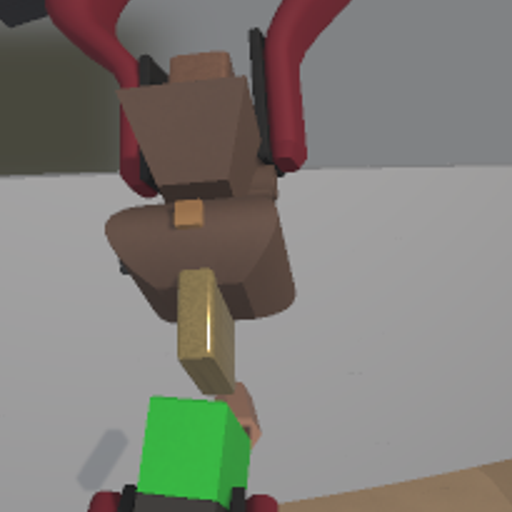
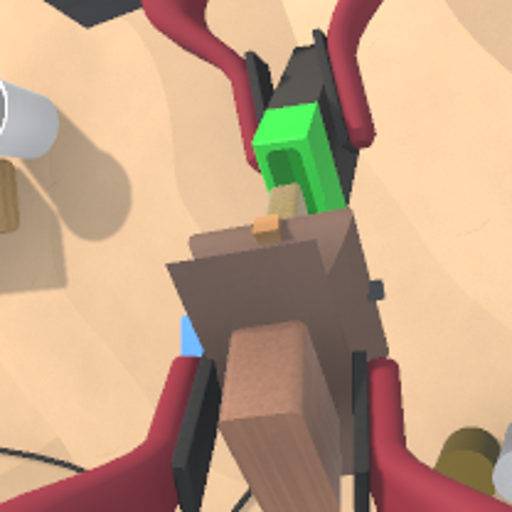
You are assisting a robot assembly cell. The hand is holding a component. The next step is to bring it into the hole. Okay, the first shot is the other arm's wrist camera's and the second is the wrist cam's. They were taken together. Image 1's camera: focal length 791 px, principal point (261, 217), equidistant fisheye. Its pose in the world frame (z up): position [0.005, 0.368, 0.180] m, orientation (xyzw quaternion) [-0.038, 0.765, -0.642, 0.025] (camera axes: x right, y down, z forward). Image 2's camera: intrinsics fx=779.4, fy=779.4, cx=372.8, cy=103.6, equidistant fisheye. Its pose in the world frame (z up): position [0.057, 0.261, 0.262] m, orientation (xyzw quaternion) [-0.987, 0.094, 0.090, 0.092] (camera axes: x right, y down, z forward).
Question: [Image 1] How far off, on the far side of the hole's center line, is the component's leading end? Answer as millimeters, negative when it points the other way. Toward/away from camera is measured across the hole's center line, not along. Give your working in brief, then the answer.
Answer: Image 1: tip at (208, 377), hole at (205, 419)
Image 2: tip at (298, 230), hole at (296, 199)
Let g be the gap along the axis, d the offset away from image 1's camera, and s the offset to the right in image 1
s ≈ -0.4 mm
In image 1 it looks 5.7 mm out along the axis: 0.98 g - 0.2 d = 5.7
In image 2 it looks 4.8 mm out along the axis: 0.59 g + 0.61 d + 0.53 s = 4.8
Solving: g = 6.3 mm, d = 2.2 mm
So: 2.2

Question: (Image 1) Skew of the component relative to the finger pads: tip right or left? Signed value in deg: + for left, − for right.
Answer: -1

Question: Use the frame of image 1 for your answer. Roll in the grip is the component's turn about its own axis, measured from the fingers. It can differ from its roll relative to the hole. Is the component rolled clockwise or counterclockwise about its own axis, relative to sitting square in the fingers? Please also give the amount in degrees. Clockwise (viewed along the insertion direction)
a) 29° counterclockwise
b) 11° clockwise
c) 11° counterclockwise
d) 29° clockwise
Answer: c

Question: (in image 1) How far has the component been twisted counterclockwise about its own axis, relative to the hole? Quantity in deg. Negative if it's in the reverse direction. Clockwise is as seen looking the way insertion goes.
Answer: -1

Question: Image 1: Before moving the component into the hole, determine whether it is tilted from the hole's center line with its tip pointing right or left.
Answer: Right

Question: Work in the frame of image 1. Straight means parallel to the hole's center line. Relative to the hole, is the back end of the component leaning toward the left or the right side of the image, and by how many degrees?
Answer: Toward the left side, 7 degrees

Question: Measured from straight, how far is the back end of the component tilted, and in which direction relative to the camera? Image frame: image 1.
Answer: 2°, away from the camera

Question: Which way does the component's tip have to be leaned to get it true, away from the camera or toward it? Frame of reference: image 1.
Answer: Away
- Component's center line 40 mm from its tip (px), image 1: (209, 134)
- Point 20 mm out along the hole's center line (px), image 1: (223, 280)
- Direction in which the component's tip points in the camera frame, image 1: [0.03, 0.88, -0.47]
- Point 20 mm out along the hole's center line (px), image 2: (273, 274)
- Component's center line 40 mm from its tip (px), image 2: (285, 418)
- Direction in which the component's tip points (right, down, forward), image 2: [-0.04, -0.45, 0.89]
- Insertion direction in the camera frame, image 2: [0.09, -0.46, 0.89]
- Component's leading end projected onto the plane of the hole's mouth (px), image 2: (304, 208)
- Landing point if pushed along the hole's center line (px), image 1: (202, 422)

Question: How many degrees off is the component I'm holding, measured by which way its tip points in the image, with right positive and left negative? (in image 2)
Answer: -7°

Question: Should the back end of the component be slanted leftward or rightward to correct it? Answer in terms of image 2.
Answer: It should be slanted leftward.

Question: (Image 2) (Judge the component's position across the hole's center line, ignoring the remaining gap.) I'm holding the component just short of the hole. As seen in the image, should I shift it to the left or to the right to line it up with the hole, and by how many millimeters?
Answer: To the left, 1.7 mm

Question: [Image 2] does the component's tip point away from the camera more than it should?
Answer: yes
